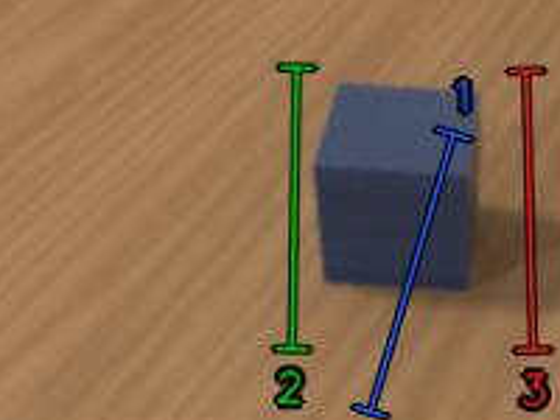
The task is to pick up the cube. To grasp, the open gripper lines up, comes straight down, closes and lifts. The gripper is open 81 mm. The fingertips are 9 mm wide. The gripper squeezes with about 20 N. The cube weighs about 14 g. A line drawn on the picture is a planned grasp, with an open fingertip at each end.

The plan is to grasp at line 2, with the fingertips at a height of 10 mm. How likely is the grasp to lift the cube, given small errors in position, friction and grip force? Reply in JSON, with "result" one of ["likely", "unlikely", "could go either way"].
{"result": "unlikely"}
